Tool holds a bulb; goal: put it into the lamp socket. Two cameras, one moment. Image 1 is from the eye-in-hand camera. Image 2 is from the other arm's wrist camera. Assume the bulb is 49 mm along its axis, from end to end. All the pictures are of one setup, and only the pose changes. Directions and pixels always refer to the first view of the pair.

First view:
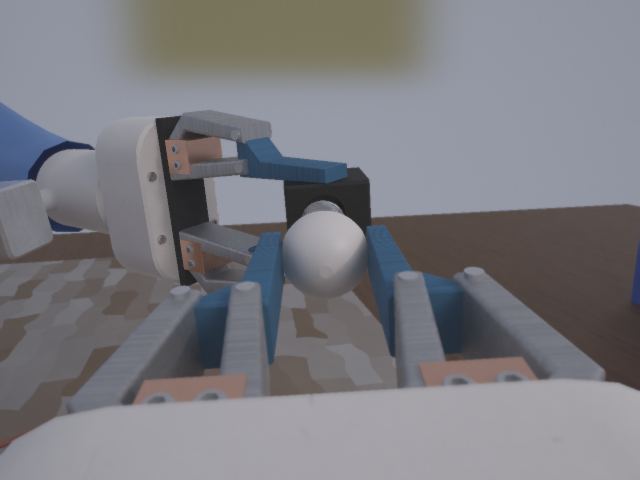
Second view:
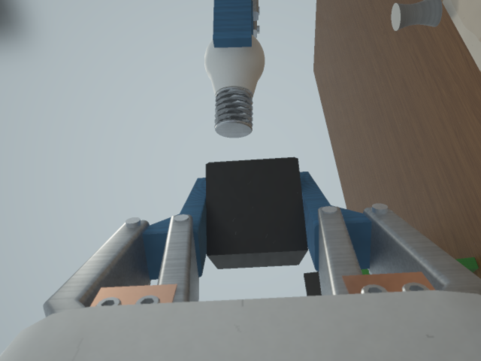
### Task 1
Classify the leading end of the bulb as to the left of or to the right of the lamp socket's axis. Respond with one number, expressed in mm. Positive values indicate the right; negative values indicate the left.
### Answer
-1.8
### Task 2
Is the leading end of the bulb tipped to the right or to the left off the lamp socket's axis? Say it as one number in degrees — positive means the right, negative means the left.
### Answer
2
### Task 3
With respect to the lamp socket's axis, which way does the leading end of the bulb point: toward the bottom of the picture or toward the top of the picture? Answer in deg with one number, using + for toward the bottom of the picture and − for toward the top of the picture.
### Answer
-3

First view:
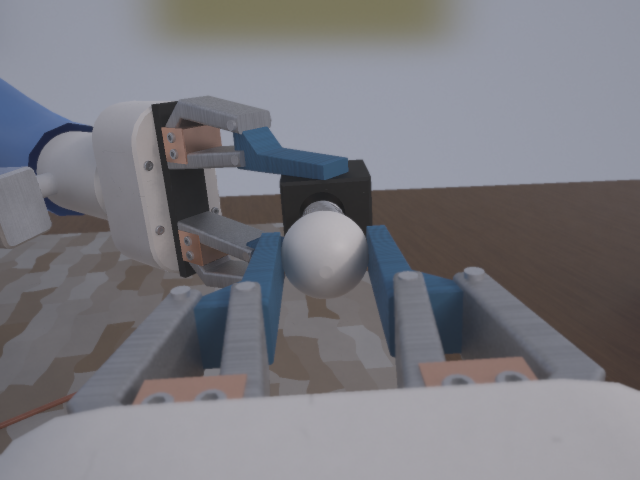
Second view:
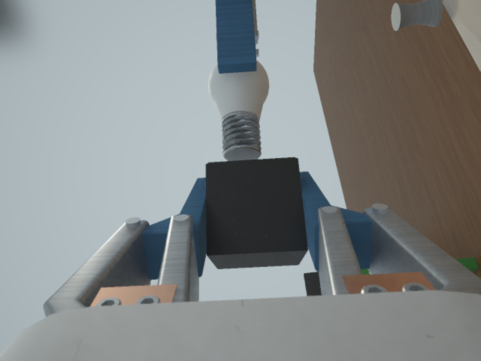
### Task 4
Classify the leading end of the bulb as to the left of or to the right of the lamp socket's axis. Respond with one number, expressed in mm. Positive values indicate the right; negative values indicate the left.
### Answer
0.0
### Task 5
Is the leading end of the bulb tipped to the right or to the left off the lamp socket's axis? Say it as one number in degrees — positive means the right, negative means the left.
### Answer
0
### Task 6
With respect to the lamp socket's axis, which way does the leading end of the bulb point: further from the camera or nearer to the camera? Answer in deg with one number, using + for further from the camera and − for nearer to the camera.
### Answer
0

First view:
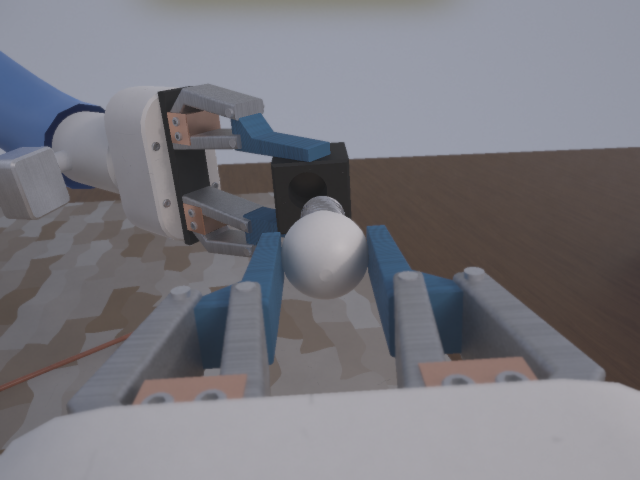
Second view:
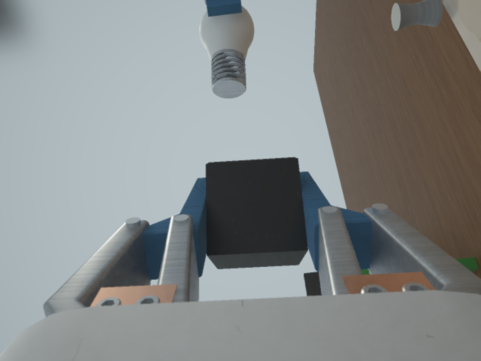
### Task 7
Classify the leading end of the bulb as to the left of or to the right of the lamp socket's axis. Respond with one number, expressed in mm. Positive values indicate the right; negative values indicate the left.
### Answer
5.9
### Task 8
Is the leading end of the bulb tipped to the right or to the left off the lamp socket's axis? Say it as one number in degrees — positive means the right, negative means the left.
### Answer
0
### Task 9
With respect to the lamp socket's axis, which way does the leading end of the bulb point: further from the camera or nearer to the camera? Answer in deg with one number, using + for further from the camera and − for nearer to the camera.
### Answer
0
